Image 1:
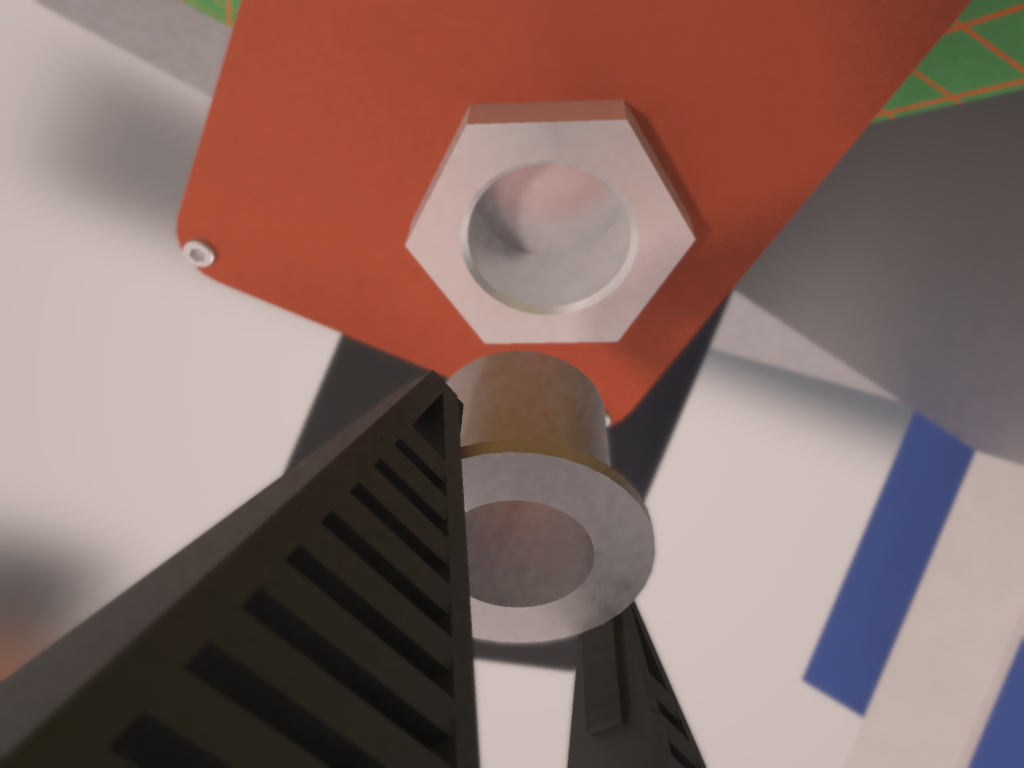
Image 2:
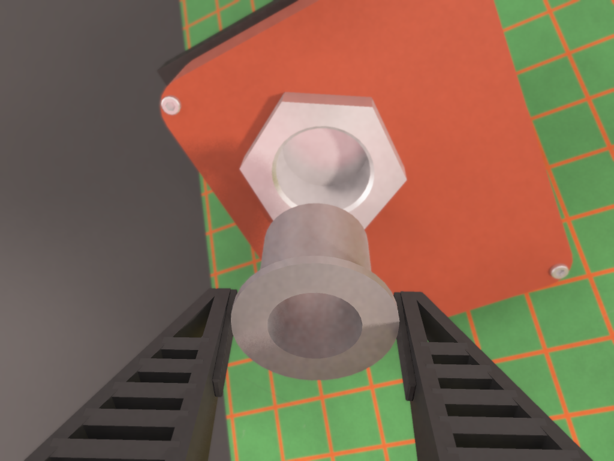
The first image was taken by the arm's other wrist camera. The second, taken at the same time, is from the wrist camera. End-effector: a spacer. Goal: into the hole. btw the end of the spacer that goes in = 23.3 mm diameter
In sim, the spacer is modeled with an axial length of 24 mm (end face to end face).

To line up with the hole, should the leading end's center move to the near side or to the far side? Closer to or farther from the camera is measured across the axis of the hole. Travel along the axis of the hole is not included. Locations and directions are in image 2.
Far side
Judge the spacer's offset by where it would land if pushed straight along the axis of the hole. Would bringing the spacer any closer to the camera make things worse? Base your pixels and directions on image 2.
Yes
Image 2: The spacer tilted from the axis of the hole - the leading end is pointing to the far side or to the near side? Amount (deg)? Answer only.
3° to the near side
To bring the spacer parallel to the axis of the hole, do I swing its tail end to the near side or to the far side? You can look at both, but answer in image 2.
Near side
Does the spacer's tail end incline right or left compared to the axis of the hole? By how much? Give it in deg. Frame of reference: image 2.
3° right
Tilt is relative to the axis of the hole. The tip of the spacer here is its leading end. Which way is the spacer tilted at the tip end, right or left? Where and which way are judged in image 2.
Left
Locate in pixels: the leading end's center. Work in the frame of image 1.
(519, 421)
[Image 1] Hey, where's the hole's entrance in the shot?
(548, 242)
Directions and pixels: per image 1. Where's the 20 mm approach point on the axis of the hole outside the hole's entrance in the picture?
(548, 309)
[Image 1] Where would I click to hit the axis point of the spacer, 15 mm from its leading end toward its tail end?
(517, 498)
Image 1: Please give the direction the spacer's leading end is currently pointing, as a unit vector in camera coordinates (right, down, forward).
[0.02, -0.60, 0.80]
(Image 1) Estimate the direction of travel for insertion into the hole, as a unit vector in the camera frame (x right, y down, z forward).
[0.04, -0.64, 0.76]
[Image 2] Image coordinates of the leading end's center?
(315, 246)
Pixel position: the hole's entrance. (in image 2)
(322, 174)
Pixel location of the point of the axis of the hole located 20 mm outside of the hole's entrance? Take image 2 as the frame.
(319, 209)
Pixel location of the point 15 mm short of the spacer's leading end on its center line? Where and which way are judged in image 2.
(315, 292)
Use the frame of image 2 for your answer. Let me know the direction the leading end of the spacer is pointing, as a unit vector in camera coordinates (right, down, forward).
[0.02, -0.60, 0.80]
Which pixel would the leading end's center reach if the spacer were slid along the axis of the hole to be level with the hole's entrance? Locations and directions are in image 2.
(323, 161)
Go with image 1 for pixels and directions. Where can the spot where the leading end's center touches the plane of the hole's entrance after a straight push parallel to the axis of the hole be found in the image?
(527, 254)
